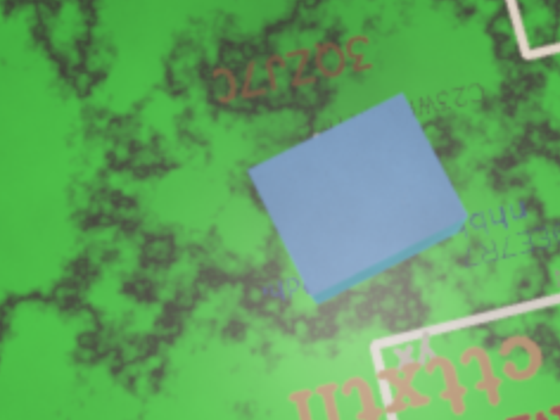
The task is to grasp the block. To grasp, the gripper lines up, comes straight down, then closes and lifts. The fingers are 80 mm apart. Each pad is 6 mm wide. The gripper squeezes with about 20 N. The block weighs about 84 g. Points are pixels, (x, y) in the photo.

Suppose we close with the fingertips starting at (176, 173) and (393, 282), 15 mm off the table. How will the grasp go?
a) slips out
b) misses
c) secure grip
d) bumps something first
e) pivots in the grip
a
